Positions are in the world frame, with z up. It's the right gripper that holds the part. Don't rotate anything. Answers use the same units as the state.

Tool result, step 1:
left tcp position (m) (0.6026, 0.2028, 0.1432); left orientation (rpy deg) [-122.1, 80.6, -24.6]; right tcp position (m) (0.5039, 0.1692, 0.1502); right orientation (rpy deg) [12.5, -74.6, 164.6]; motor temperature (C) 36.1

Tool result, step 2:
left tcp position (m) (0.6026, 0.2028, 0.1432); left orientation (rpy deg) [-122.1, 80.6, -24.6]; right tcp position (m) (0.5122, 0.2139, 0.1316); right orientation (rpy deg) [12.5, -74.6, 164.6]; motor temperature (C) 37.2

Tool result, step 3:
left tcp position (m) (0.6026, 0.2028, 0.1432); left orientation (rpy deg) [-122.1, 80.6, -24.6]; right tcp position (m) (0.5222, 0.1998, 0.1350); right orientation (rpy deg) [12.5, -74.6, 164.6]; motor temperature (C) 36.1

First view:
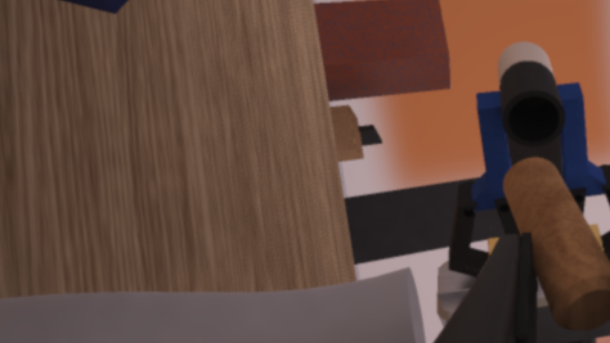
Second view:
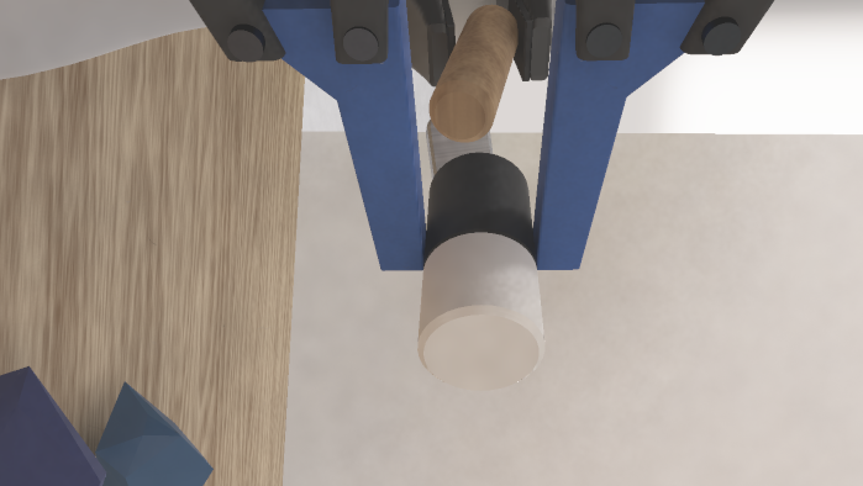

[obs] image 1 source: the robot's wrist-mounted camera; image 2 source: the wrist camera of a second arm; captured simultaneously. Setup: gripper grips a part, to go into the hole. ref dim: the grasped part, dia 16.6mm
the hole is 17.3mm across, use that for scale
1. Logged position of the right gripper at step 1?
(0.5039, 0.1692, 0.1502)
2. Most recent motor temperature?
36.1 C
